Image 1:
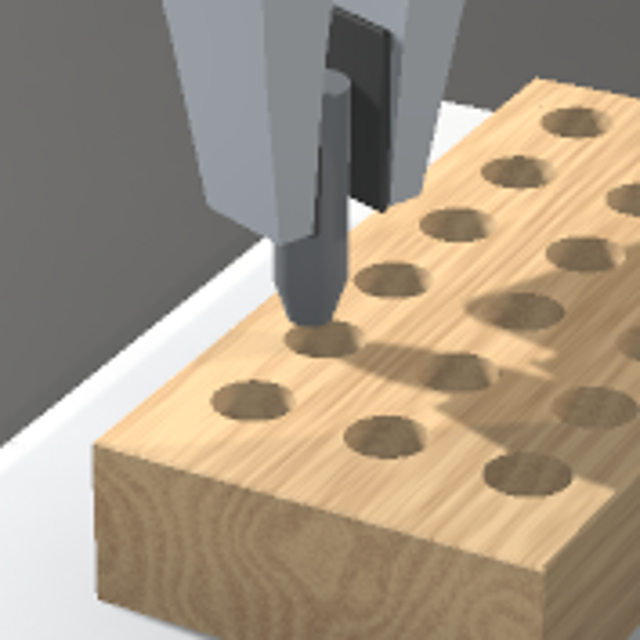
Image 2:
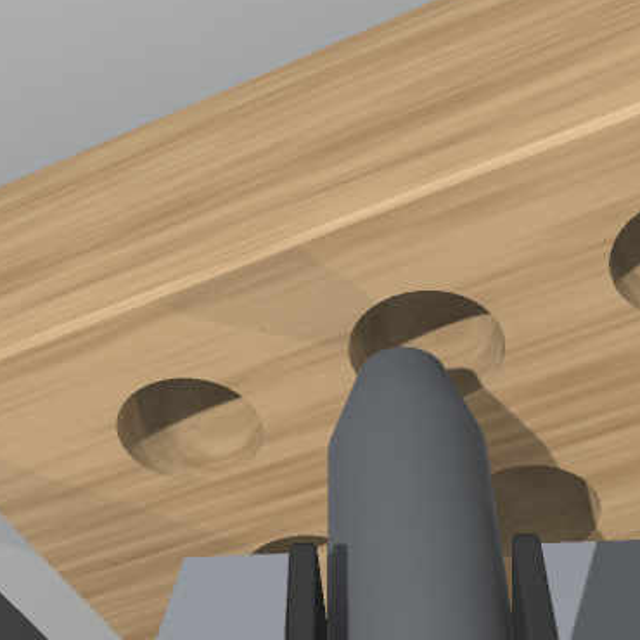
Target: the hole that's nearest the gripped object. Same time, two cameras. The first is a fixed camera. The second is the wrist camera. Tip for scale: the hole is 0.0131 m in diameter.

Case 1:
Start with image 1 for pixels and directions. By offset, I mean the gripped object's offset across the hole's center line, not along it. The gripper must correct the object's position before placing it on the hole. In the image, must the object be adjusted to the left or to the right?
To the right
